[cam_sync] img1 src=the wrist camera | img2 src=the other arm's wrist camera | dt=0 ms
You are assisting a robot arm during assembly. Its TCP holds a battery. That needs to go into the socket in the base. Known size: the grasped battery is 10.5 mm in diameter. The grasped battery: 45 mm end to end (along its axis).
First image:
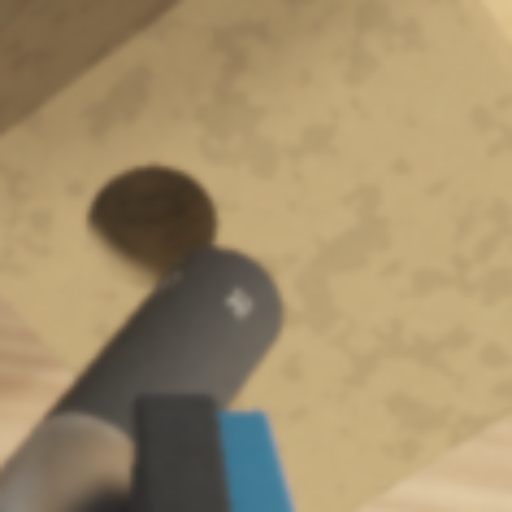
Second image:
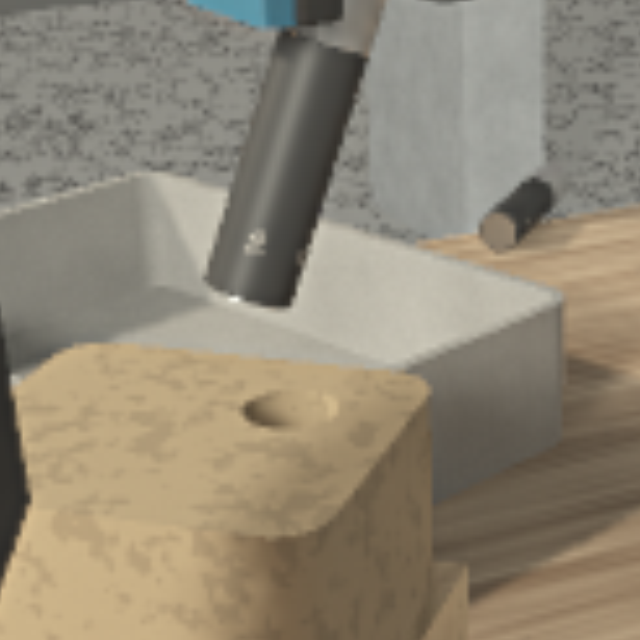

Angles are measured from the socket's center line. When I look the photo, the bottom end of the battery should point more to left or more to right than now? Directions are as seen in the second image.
right
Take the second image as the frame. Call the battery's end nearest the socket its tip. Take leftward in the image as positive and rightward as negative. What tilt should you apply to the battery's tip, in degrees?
-20.1°
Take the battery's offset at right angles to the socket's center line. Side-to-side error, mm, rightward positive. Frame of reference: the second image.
-4.3 mm
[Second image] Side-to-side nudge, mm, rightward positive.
4.3 mm
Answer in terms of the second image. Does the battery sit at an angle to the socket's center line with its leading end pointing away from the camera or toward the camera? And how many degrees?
Toward, 11.7°
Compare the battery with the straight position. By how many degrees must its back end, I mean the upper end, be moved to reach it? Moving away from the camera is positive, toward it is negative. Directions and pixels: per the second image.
-11.7°
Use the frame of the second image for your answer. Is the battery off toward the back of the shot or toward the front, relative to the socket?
Toward the front
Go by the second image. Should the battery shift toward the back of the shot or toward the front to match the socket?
Toward the back
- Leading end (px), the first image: (224, 304)
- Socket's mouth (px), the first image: (151, 227)
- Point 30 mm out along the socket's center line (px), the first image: (168, 396)
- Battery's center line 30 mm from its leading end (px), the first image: (85, 480)
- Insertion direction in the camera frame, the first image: [0.01, -0.55, 0.83]
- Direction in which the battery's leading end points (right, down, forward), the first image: [0.40, -0.51, 0.76]
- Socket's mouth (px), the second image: (290, 409)
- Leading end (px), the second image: (246, 296)
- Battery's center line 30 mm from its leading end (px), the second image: (324, 41)
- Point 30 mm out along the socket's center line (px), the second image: (277, 165)
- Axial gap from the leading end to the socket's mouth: 15.6 mm
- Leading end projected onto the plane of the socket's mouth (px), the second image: (254, 421)
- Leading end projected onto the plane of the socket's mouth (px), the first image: (211, 222)
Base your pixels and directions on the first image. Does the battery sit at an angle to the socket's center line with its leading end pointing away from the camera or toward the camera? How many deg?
Away, 3.9°
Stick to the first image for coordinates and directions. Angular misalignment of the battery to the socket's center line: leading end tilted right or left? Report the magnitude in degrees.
Right, 22.8°
